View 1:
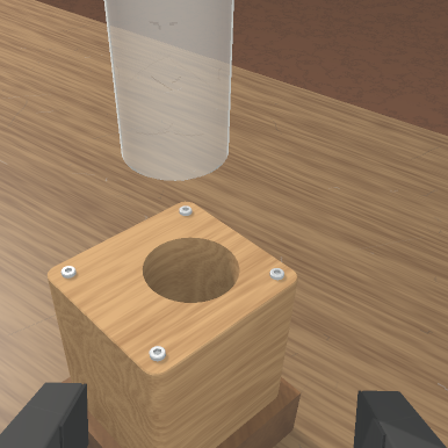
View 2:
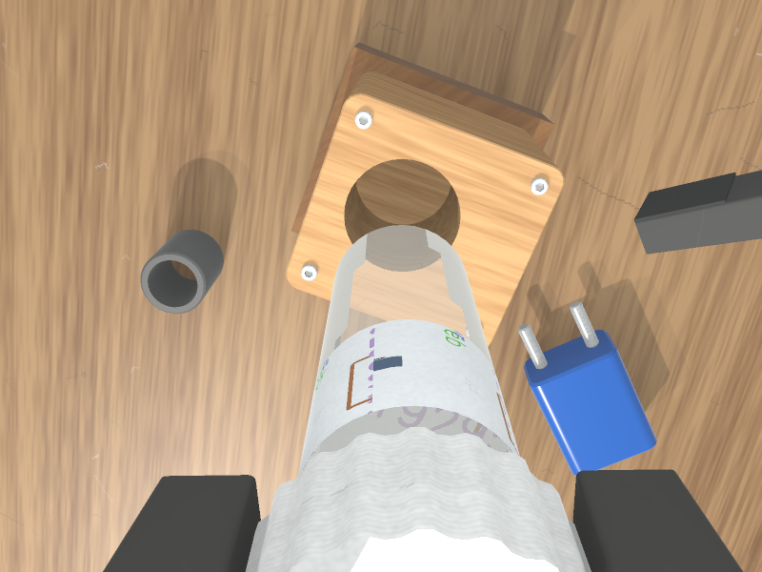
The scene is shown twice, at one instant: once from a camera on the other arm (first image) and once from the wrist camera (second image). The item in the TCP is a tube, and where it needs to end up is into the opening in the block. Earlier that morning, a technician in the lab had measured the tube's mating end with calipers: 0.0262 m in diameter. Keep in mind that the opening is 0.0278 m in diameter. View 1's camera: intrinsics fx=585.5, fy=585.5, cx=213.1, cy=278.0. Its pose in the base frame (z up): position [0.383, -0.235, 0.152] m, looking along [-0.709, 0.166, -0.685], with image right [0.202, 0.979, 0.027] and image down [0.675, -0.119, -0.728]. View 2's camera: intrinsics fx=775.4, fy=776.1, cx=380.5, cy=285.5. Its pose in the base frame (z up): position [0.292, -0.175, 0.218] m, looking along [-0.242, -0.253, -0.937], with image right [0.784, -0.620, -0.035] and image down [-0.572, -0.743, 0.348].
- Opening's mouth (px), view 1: [191, 268]
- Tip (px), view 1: [175, 152]
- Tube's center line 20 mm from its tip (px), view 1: [172, 75]
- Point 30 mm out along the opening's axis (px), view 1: [191, 179]
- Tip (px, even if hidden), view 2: [400, 287]
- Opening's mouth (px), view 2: [402, 216]
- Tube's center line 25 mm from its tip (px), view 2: [403, 341]
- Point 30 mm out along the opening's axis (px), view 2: [400, 256]
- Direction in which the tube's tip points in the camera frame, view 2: [0.01, -0.35, 0.94]
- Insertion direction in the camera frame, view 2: [0.03, -0.35, 0.94]
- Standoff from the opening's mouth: 36.6 mm
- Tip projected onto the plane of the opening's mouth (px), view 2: [402, 234]
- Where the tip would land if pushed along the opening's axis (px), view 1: [177, 263]

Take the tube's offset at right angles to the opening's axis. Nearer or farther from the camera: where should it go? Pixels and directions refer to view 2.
nearer

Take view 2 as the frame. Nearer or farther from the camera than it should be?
farther

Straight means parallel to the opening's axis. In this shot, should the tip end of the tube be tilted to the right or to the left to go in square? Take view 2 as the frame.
It should be tilted to the right.

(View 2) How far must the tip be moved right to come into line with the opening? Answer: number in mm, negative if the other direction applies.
-0.2

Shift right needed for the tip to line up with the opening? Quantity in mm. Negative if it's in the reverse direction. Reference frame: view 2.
-0.2
